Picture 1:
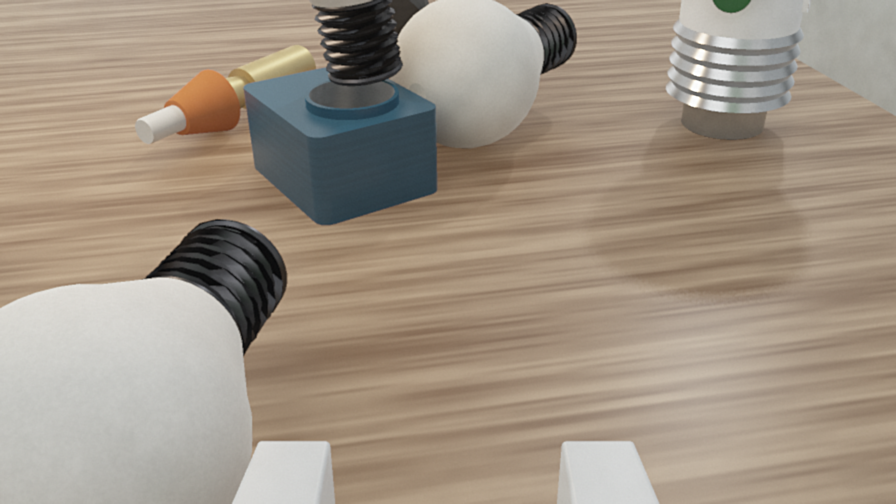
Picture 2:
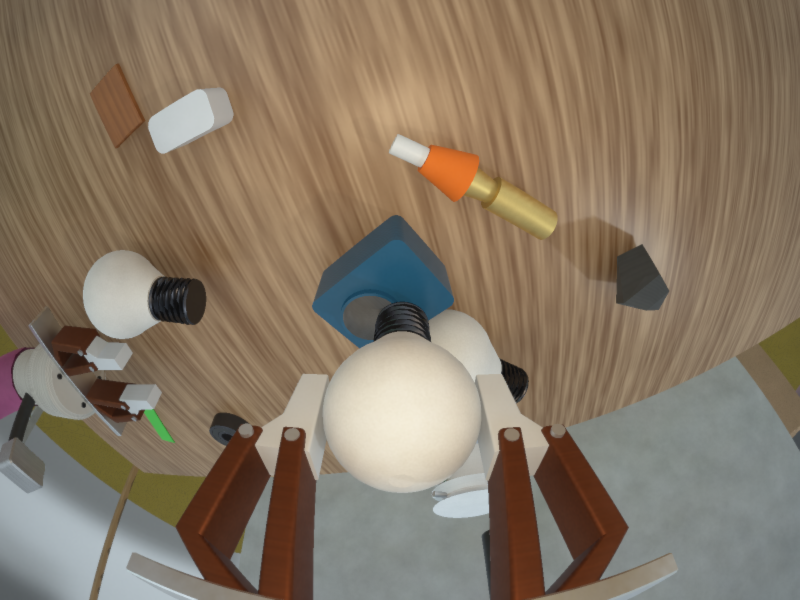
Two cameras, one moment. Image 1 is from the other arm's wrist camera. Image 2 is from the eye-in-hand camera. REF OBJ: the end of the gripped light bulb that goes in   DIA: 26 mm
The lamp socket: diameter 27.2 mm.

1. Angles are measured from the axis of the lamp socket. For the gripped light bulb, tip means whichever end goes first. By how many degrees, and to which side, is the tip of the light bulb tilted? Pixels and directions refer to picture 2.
2° to the right
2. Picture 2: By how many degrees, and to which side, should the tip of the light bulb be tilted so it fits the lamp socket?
2° to the left
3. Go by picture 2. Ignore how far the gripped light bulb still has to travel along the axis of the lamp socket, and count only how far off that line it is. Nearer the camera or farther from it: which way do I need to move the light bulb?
Nearer the camera.
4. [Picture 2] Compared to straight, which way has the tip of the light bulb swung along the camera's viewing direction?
Away from the camera
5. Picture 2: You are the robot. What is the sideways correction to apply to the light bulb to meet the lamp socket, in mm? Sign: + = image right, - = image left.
-14.9 mm
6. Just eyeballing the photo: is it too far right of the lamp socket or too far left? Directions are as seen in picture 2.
It's too far right.
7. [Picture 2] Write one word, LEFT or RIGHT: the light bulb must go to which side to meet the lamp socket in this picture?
LEFT
